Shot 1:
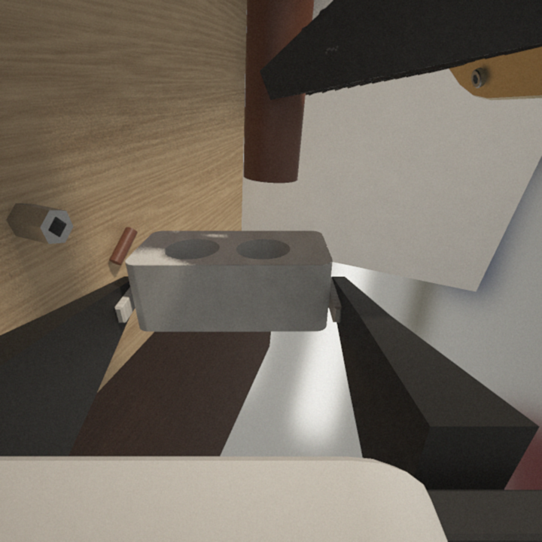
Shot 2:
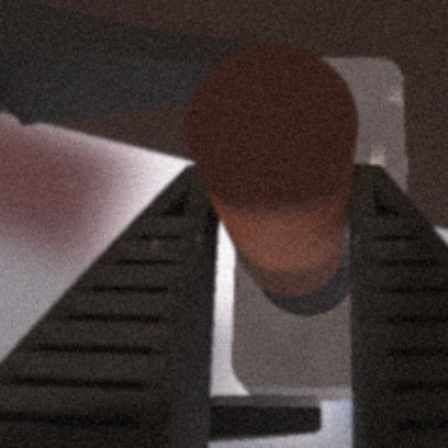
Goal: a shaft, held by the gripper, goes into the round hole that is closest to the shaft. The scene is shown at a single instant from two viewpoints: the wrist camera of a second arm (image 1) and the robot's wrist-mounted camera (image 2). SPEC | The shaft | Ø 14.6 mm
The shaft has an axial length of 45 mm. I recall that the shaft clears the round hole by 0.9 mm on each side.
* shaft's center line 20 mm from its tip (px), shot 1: (275, 92)
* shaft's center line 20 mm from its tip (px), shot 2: (284, 203)
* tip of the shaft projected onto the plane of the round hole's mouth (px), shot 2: (294, 280)
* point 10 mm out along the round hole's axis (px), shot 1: (262, 216)
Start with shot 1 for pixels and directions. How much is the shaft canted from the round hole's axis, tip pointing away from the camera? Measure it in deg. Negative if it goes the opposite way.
0
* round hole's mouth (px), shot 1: (263, 248)
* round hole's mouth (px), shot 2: (306, 266)
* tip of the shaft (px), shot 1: (270, 177)
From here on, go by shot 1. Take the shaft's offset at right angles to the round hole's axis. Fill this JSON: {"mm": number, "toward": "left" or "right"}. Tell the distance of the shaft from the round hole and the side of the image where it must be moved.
{"mm": 2, "toward": "left"}
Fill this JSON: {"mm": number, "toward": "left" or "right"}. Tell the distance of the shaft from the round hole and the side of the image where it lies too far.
{"mm": 2, "toward": "right"}
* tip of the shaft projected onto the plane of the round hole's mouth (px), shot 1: (270, 250)
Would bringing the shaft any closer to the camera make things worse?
Yes
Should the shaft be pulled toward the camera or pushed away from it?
pushed
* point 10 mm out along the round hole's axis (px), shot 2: (305, 249)
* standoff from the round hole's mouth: 21 mm
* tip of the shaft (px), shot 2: (290, 243)
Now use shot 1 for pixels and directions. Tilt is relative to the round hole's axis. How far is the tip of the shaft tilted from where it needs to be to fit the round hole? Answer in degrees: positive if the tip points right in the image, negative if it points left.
-4°
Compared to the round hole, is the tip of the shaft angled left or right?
Left.
